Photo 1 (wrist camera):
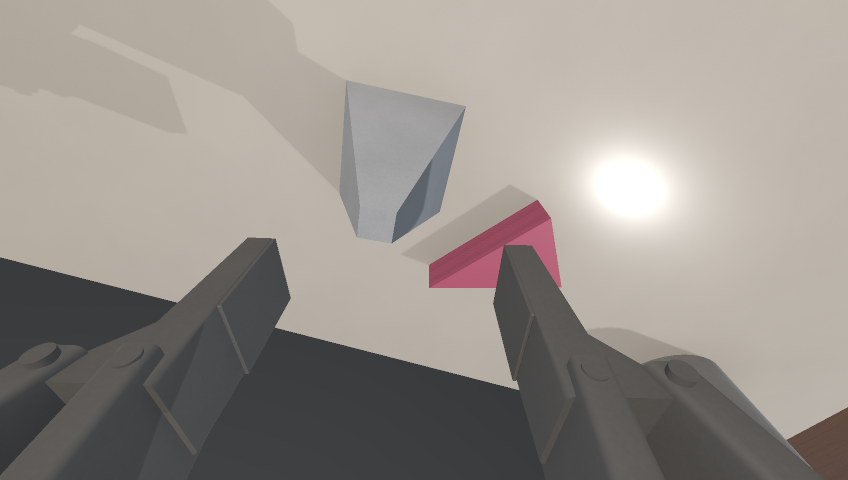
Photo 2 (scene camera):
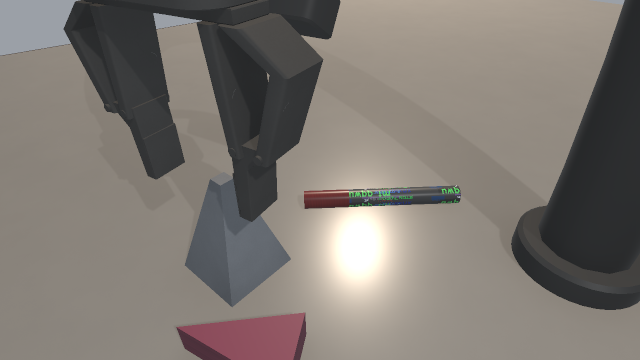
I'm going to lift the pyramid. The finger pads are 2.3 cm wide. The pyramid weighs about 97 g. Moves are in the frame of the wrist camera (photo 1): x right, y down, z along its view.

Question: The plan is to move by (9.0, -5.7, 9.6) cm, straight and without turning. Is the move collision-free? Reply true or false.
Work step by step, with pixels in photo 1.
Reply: Path of the gripper's tip: (391, 272) to (552, 165)
Height above the table: 8.4 cm to -2.9 cm
After 2.8 cm, a finger hits the pyramid at (351, 222).
Answer: false
